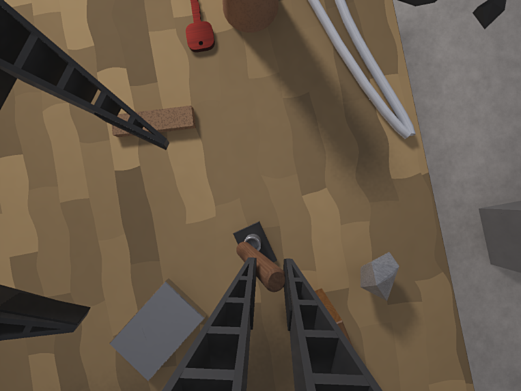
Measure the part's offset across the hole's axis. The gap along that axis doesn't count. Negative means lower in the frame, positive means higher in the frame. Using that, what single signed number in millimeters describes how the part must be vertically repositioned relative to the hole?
-1 mm
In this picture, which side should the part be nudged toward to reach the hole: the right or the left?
It should be nudged toward the right.
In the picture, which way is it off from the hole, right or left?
left
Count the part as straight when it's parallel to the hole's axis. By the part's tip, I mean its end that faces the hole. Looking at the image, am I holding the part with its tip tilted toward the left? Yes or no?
Yes
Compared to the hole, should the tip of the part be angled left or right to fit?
Right.
